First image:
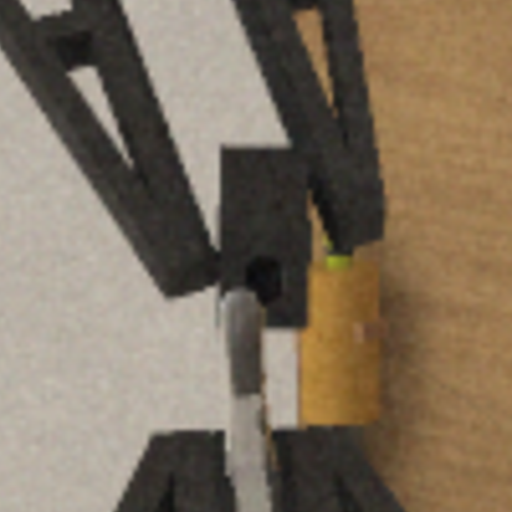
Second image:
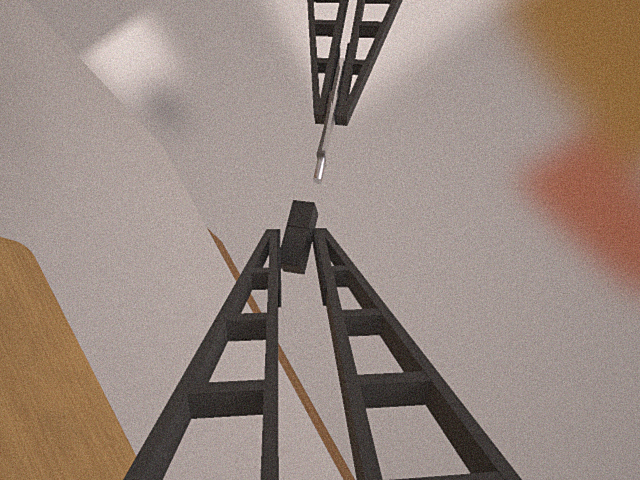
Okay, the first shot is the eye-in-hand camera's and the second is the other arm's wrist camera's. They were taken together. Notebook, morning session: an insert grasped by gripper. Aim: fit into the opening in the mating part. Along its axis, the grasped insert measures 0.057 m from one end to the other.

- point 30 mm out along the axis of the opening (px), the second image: (322, 139)
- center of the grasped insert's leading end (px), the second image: (317, 180)
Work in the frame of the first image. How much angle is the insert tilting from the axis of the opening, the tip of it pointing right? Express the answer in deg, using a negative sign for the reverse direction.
-1
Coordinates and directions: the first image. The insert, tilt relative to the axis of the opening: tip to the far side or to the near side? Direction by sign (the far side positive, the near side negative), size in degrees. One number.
0
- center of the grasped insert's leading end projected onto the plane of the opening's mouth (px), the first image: (239, 266)
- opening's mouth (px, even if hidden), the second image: (306, 207)
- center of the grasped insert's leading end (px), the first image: (240, 312)
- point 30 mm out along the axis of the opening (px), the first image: (270, 429)
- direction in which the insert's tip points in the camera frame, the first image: [-0.10, -0.44, 0.89]
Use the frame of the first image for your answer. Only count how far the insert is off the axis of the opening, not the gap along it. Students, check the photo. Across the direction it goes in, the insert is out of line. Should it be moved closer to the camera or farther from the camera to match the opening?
Farther
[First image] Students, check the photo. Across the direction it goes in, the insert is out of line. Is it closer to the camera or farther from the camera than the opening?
Closer
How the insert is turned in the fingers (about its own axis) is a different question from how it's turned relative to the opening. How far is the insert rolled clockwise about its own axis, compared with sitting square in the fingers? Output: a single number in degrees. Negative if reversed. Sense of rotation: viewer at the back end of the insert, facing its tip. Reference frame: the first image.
0
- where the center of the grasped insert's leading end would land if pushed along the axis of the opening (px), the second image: (311, 206)
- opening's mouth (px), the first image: (264, 281)
